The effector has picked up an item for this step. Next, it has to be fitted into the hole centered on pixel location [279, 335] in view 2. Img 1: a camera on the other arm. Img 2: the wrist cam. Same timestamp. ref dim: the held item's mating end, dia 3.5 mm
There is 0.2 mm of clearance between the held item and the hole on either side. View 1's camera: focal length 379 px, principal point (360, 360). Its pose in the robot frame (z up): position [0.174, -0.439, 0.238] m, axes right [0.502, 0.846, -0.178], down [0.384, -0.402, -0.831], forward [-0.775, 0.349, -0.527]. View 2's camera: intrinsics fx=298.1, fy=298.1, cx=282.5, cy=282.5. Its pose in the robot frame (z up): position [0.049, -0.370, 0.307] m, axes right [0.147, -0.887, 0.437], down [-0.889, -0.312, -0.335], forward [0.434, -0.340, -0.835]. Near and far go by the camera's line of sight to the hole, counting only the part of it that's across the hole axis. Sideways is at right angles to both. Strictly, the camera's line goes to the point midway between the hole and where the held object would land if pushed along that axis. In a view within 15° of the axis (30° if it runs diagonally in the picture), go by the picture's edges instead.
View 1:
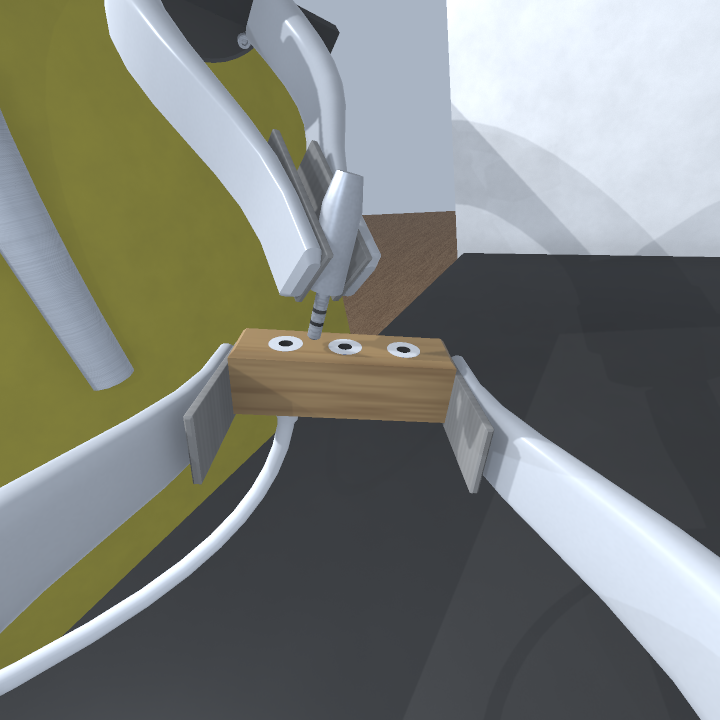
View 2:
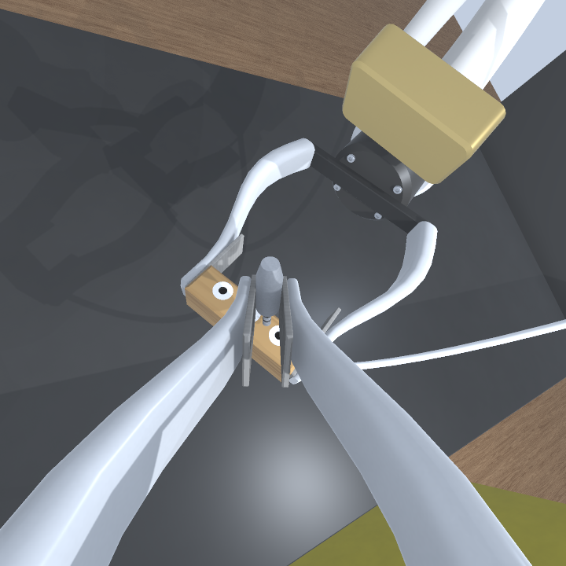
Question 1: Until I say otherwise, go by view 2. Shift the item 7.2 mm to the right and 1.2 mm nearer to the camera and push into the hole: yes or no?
No. Tilt the item's rear end 10.3° to the right, pivoting on its tip. Then make that move, and guide it straight in.
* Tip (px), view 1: (313, 337)
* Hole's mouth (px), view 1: (285, 343)
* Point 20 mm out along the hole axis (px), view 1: (283, 269)
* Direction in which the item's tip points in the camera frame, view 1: [-0.25, 0.85, 0.47]
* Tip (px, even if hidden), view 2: (266, 323)
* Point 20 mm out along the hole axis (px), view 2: (290, 318)
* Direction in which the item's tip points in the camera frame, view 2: [-0.07, 0.57, 0.82]
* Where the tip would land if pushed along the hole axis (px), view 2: (265, 324)
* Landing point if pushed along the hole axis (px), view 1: (313, 344)

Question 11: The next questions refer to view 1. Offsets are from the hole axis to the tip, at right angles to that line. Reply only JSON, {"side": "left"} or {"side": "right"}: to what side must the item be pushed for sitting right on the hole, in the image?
{"side": "left"}

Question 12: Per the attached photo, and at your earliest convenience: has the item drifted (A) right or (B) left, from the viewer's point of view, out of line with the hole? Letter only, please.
A
